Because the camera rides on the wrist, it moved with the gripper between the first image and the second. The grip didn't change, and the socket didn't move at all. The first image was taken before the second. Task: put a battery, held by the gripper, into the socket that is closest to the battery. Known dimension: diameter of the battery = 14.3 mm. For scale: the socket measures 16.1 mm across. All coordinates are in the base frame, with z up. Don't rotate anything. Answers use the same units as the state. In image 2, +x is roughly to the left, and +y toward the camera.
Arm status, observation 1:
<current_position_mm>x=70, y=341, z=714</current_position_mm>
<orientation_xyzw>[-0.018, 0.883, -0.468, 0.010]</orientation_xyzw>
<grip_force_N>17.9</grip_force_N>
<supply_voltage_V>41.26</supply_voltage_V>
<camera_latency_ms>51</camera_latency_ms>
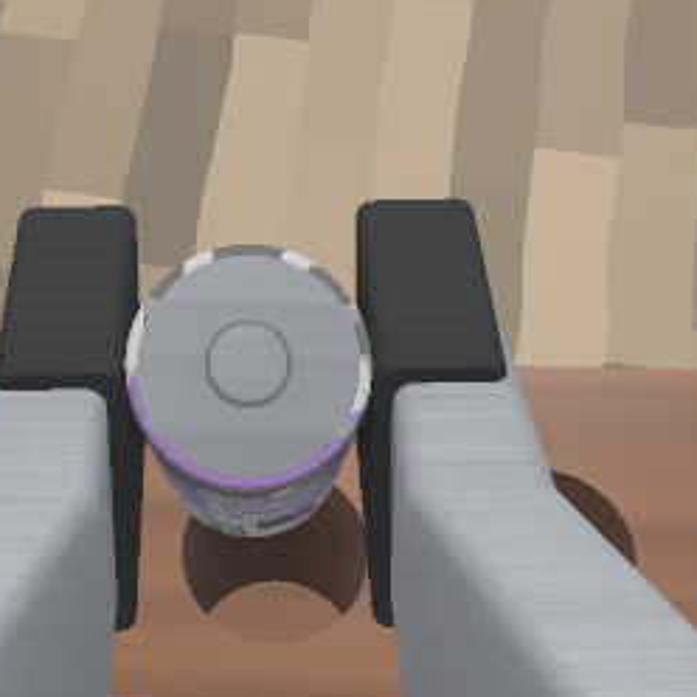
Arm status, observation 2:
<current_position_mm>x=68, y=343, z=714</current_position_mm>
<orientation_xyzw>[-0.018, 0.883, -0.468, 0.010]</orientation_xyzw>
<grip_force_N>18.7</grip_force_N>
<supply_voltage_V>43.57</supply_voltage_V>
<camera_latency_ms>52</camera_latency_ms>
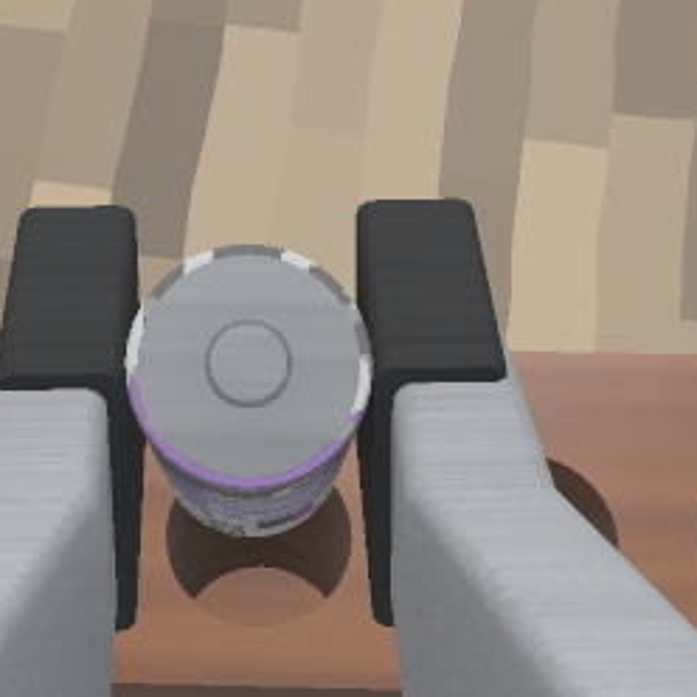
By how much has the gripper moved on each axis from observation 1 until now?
x=-2, y=2, z=0
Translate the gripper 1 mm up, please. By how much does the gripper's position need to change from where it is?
x=0, y=0, z=1
